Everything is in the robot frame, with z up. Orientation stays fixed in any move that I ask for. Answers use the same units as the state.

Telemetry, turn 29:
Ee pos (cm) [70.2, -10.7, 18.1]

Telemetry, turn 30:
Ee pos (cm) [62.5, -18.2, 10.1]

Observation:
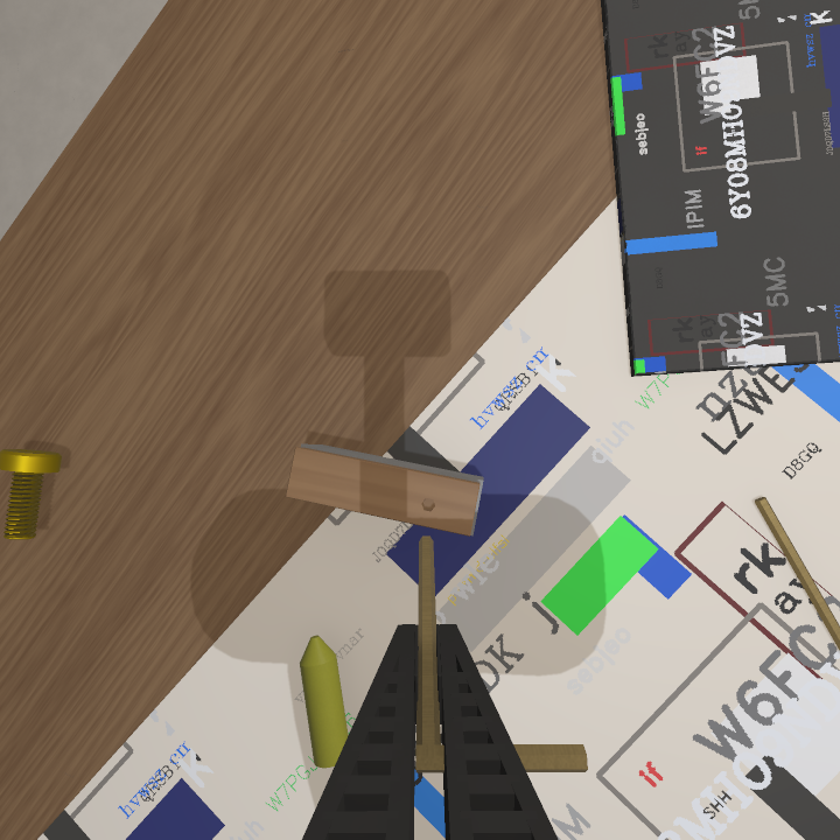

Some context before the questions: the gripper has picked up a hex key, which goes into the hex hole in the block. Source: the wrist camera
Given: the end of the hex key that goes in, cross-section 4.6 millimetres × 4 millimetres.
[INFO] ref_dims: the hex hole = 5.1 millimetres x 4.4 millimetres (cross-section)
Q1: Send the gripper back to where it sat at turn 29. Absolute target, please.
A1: [70.2, -10.7, 18.1]
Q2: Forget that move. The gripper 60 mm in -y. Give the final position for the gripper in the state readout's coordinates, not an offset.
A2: [62.5, -24.2, 10.1]
